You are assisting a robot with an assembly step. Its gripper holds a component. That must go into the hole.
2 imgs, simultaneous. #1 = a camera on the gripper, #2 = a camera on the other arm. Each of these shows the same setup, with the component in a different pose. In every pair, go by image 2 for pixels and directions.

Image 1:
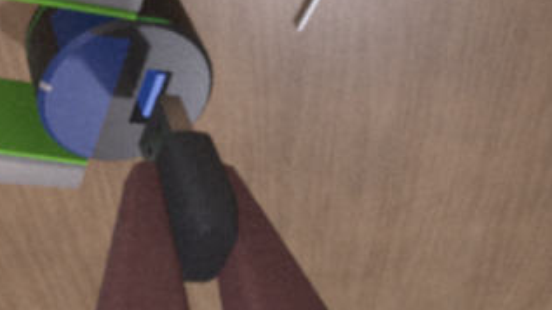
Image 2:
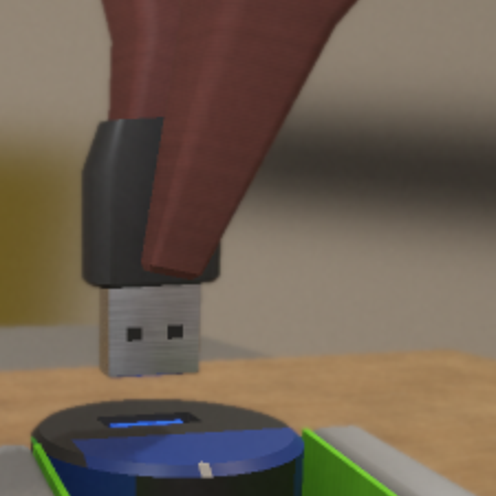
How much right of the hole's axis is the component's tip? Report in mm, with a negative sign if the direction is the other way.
0.0
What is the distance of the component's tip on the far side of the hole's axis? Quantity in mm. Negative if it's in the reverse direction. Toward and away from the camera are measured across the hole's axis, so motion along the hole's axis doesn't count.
-0.2
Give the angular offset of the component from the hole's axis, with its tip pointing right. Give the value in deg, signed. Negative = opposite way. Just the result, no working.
0
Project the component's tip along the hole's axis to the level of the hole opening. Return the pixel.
(148, 419)

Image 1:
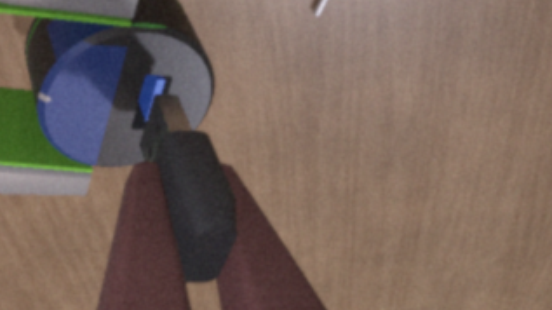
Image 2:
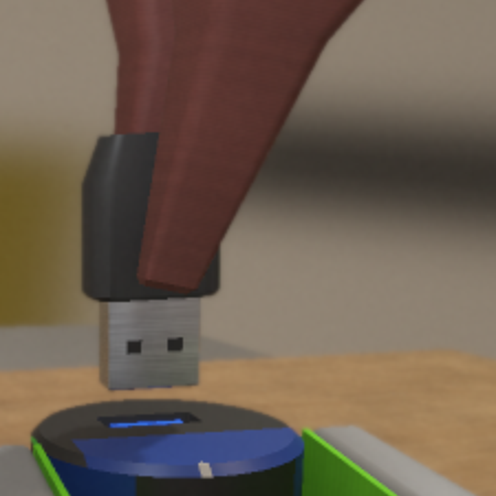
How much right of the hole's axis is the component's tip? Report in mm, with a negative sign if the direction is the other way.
0.0
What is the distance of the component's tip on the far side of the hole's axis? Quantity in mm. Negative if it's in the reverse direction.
0.0
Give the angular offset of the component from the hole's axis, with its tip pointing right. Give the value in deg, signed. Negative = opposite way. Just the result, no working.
0
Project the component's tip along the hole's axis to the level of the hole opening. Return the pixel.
(148, 419)

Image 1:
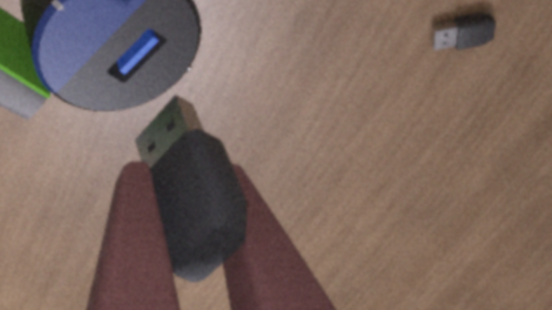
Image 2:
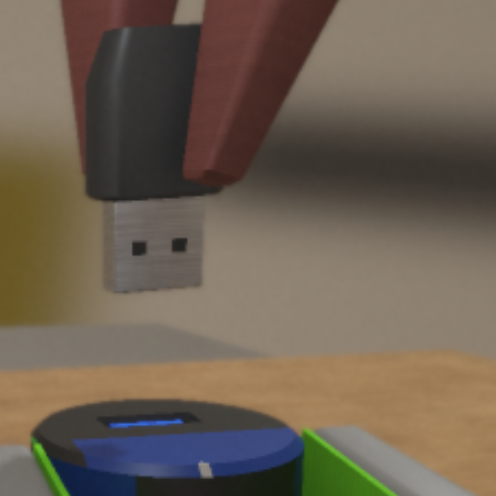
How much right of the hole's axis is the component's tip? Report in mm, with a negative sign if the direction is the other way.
0.3
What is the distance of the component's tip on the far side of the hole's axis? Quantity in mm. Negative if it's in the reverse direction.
2.2
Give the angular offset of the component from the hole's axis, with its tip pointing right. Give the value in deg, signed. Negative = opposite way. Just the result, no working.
-1
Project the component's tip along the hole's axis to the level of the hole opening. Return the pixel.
(150, 415)

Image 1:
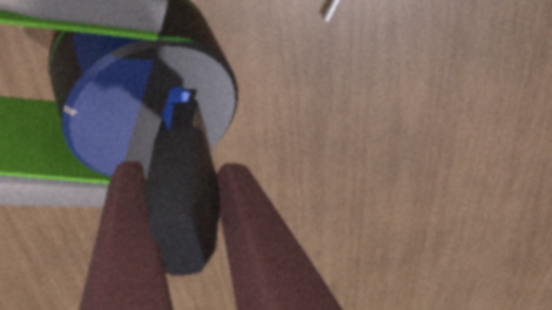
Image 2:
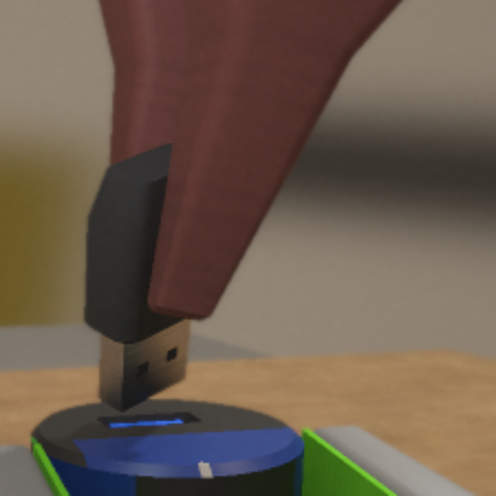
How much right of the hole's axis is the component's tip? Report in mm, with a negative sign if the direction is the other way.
-0.8
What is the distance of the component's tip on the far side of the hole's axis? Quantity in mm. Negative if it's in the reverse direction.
2.2
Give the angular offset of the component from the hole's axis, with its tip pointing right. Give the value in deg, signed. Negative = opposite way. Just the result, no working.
-3
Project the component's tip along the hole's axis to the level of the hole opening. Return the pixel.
(141, 415)
